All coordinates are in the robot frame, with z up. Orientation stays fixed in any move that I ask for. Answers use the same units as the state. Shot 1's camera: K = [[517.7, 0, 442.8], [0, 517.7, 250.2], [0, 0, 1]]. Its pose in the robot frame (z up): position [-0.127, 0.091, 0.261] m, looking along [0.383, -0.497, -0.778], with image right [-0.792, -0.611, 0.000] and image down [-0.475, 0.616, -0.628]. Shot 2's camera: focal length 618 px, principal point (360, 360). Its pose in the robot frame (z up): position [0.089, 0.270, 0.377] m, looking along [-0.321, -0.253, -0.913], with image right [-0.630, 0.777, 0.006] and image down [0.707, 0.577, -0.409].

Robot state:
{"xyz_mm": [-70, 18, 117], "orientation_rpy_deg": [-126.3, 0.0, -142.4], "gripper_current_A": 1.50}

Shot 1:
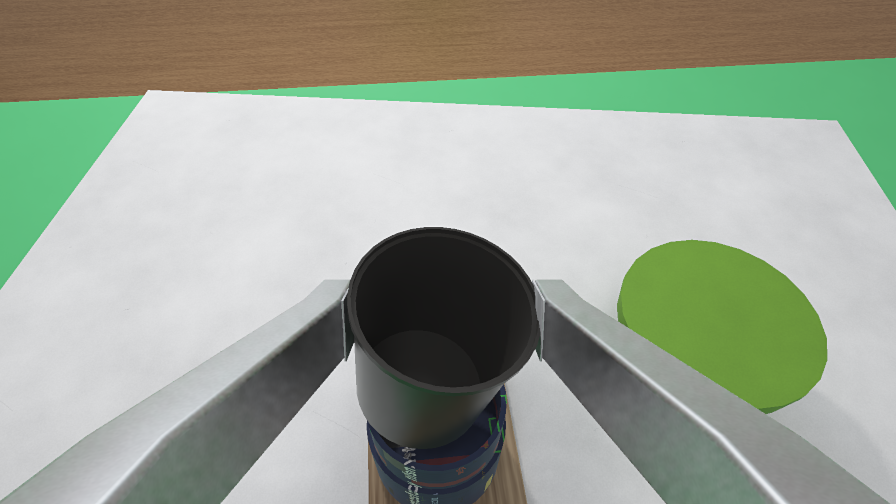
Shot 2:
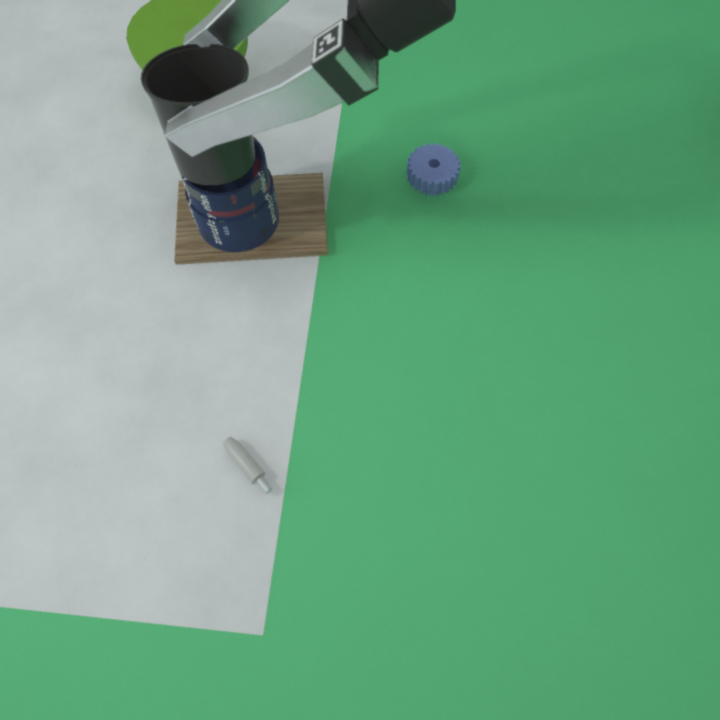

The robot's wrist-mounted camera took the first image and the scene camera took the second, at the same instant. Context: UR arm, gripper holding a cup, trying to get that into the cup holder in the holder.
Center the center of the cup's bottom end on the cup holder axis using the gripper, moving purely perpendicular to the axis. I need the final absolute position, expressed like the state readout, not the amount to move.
[-76, 16, 117]
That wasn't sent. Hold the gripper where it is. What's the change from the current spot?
[0, 0, 0]
